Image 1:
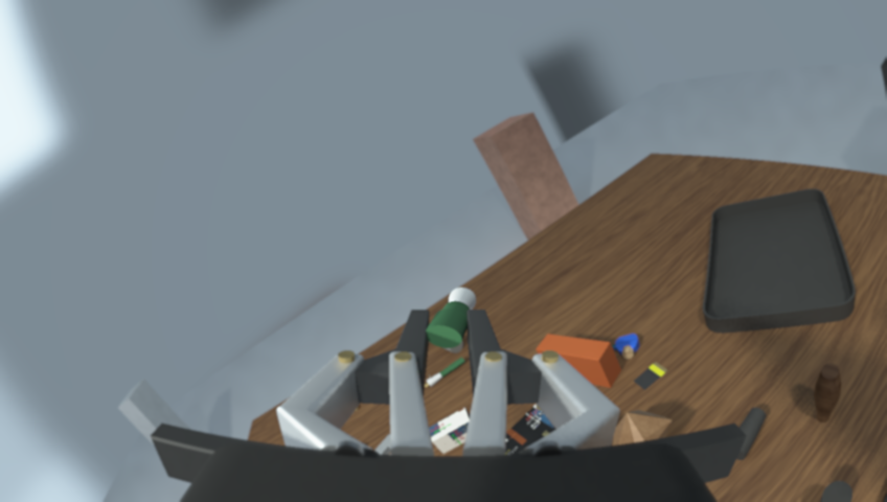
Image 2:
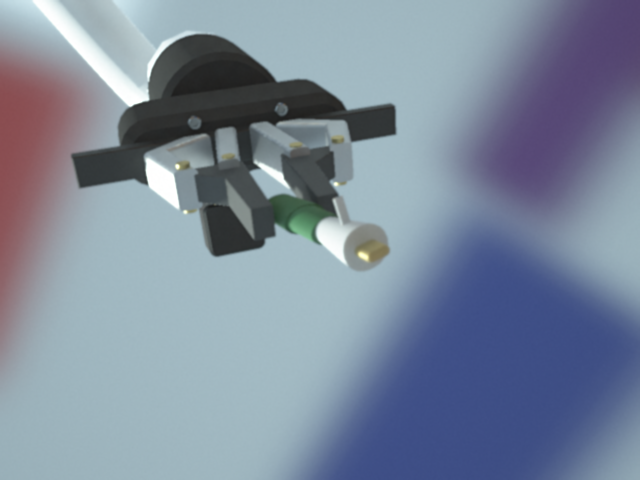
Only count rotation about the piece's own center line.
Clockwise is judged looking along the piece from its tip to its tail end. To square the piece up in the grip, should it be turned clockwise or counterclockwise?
Clockwise
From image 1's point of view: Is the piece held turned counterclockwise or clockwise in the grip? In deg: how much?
Clockwise, 11°
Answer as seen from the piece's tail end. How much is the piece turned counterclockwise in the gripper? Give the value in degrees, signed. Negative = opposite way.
-11
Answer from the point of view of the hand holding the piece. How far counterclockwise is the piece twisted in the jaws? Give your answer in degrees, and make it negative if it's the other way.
-11
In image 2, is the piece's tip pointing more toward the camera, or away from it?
Toward
